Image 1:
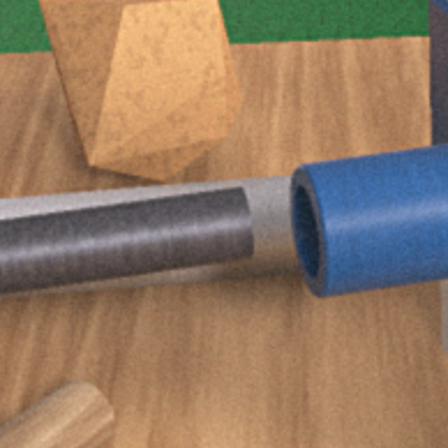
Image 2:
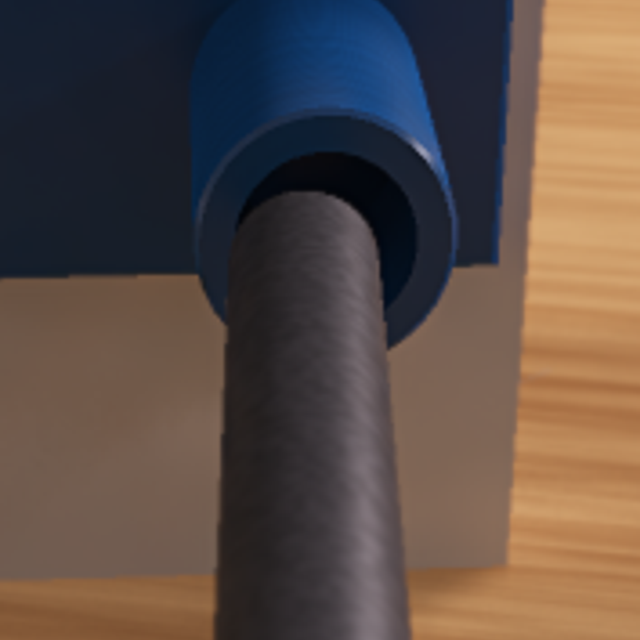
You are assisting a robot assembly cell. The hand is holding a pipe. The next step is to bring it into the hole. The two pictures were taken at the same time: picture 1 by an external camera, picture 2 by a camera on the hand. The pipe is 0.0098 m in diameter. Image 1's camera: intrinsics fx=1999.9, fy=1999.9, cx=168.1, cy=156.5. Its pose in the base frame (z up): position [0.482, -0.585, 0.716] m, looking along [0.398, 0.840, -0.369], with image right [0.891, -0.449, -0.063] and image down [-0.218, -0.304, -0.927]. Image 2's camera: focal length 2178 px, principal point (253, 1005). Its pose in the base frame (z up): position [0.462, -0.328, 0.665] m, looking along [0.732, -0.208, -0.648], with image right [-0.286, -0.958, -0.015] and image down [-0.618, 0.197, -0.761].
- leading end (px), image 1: (245, 222)
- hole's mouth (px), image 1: (306, 231)
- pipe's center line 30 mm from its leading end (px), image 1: (21, 254)
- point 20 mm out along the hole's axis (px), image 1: (159, 252)
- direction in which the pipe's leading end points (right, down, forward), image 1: [0.98, -0.13, 0.13]
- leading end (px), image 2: (303, 266)
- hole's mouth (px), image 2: (325, 245)
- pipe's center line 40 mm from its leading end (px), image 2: (311, 582)
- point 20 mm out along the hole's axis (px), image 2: (344, 369)
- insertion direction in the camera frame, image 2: [-0.03, -0.65, 0.76]
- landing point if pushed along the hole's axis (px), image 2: (297, 221)
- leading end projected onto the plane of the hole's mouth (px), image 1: (302, 214)
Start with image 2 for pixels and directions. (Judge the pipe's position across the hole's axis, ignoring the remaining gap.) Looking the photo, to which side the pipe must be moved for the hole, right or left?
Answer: Right
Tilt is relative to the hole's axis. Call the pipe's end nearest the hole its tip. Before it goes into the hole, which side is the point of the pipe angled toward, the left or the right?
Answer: It's angled toward the right.
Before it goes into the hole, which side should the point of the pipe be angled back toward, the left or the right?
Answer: It should be angled back toward the left.
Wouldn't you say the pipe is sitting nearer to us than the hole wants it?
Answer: Yes
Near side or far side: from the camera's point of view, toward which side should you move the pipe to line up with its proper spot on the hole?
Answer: Far side
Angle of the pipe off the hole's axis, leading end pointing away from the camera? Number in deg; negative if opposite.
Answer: -1
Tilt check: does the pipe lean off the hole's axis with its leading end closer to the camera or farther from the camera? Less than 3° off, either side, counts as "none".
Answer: none
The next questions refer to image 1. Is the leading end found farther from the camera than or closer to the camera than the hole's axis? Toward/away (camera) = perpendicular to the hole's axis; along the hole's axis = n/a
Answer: farther
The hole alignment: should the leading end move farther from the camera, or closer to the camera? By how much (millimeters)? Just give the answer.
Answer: closer, 1 mm
